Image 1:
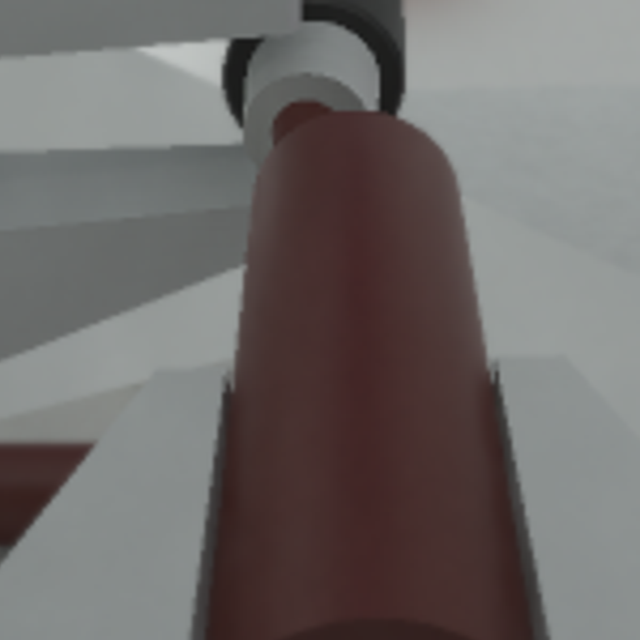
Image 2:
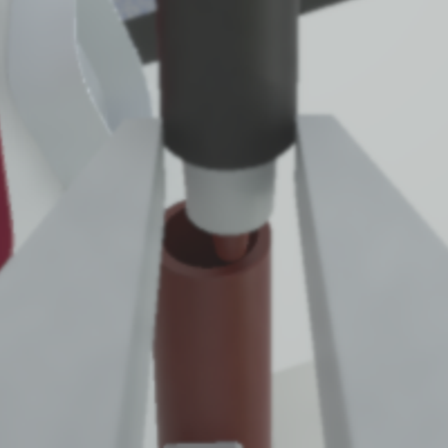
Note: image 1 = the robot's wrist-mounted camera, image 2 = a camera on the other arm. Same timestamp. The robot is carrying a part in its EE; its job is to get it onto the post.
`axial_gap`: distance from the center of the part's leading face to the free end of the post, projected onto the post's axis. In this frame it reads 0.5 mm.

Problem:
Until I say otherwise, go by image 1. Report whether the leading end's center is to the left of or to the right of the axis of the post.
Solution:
right
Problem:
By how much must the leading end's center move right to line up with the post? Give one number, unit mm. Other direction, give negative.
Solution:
-5
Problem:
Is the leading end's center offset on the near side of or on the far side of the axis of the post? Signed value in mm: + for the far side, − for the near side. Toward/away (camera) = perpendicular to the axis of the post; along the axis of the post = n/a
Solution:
2
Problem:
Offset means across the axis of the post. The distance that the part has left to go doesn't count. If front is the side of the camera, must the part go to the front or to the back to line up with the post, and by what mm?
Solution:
To the front, 2 mm.
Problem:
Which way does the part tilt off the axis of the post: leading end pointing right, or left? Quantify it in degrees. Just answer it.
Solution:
left, 2.1°
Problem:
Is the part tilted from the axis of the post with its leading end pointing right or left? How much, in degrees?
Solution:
left, 2.1°
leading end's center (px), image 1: (356, 202)
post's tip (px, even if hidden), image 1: (302, 170)
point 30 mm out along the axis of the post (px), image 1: (275, 391)
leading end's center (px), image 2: (210, 232)
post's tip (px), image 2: (230, 251)
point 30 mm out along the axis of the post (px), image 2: (233, 430)
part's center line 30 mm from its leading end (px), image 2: (213, 400)
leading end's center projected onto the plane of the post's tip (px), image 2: (209, 230)
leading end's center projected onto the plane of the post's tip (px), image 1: (356, 199)
